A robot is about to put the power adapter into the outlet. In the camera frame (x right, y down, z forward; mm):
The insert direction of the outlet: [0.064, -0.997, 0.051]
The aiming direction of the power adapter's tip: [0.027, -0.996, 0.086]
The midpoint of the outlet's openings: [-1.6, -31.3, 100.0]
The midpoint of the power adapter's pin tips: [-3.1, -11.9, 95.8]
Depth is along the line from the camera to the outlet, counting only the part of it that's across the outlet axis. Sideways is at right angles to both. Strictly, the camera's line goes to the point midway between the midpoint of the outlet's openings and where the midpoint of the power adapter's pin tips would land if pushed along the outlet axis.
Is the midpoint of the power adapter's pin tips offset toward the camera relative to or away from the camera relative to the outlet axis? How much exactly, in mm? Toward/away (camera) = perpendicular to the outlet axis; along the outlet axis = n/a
Toward, 3.2 mm

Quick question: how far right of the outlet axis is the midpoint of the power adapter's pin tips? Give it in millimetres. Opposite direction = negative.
-0.4

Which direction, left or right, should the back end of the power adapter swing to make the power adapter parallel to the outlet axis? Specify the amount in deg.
Left, 2 degrees

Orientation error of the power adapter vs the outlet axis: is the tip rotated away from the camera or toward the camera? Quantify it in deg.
Away, 2 degrees
